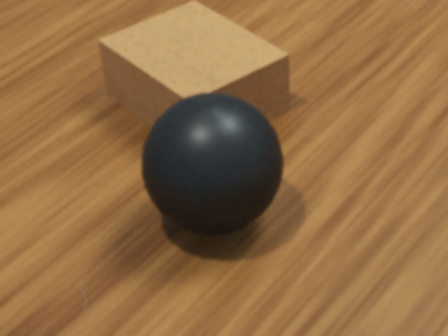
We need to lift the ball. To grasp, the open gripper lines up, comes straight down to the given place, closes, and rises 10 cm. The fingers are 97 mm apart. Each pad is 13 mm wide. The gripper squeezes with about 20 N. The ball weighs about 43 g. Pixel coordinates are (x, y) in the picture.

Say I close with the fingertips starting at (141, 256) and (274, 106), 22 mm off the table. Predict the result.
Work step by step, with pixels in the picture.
Way in: clear.
The fingers overlap it by 30 mm from their tips.
Width at the pads: 51 mm
Once gripped, the pads press on it head-on.
Weight: about 43 g
Center of mass: (212, 163), 1 mm horizontally from the middle of where it's gripped
The pads can hold that.
Answer: It's held firmly, and lifts cleanly.
